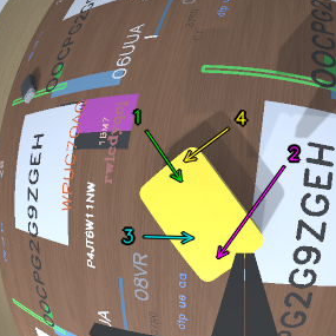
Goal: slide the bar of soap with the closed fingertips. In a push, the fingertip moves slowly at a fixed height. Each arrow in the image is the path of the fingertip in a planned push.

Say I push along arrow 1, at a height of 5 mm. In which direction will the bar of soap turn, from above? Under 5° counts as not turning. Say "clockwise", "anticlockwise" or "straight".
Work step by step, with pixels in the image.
The push goes from (146, 131) to (180, 180).
In the image, it goes mostly down.
The center of mass is at (202, 214).
The push's line passes through the center of mass.
Pushing down, through the center of mass, slides it with almost no turn.
Answer: straight
